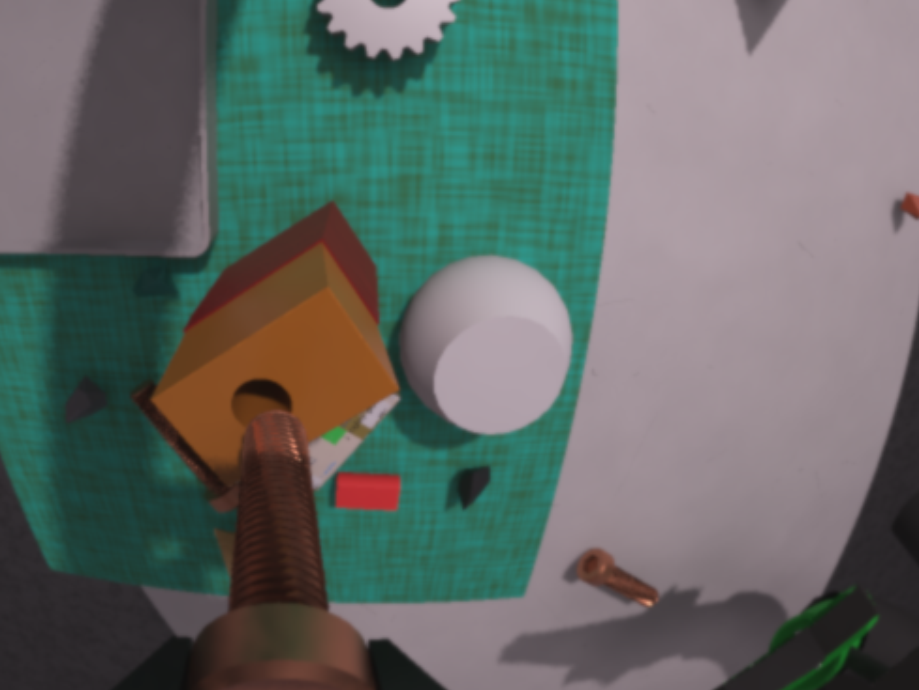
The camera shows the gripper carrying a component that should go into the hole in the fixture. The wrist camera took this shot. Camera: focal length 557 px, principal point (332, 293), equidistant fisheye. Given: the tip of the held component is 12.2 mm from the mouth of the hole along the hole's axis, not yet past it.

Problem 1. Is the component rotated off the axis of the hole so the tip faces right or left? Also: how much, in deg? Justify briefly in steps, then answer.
Tip at (276, 436)
50 mm back along its center line: (277, 565)
If it were straight, that would be at (266, 583)
The difference has a component of 9.3 px right
At about 5.75 px/mm, that's 9.3 / 5.75 = 1.6 mm
Its tail end leans asin(1.6 / 50) = 2° that way, so its tip points left
Answer: 2° left
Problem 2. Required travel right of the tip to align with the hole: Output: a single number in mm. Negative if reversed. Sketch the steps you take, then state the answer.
Tip at (276, 436), hole at (261, 406)
Gap along the axis ≈ 12.2 mm
Pushed straight in, it lands at (278, 412)
Its miss has a component of 16.9 px right
Scale that way ≈ 3.7 px/mm
Offset = 16.9 / 3.7 = 4.6 mm
Answer: -4.6
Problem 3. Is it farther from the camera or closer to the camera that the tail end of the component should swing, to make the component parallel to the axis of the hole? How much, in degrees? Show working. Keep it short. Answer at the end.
If it were straight, the component would be seen about 32° from end-on
It's seen about 27° from end-on
Its tail end leans 32 - 27 = 5° closer to the camera, so its tip points farther from the camera
Answer: 5° farther
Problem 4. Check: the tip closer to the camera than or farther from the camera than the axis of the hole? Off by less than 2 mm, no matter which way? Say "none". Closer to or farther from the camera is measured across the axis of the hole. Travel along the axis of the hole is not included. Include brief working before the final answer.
Tip at (276, 436), hole at (261, 406)
Gap along the axis ≈ 12.2 mm
Pushed straight in, it lands at (278, 412)
Its miss has a component of 4.9 px farther from the camera
Scale that way ≈ 3.2 px/mm
Offset = 4.9 / 3.2 = 1.5 mm
Answer: none
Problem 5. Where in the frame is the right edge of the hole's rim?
(292, 409)
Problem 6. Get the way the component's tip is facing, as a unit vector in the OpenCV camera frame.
[-0.09, -0.22, 0.97]
